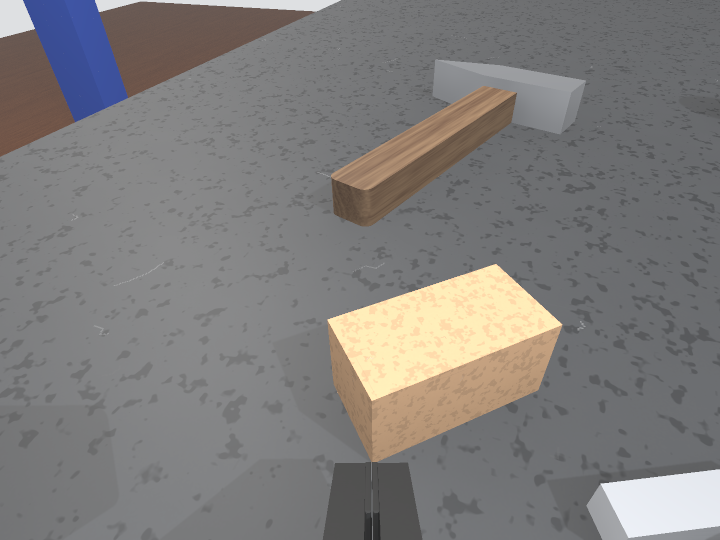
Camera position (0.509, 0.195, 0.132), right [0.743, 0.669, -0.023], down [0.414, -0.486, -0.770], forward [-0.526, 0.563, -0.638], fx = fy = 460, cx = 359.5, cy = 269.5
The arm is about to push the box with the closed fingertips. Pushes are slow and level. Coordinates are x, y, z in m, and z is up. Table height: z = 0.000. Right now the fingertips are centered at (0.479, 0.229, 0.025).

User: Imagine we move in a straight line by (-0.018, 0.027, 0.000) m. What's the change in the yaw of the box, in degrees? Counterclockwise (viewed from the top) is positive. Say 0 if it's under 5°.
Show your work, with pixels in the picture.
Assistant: The push goes from (372, 507) to (384, 388).
In the picture, it goes mostly up.
The center of mass is at (438, 356). Projected to the push's height, it's at (441, 338).
The push's line passes left of the center of mass.
Pushing up, left of the center of mass, turns it clockwise.
Answer: -15

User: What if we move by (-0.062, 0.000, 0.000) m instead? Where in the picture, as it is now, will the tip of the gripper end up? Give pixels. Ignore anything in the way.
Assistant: (213, 363)

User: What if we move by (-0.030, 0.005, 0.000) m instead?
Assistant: (298, 416)

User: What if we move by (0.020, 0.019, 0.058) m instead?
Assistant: (558, 323)
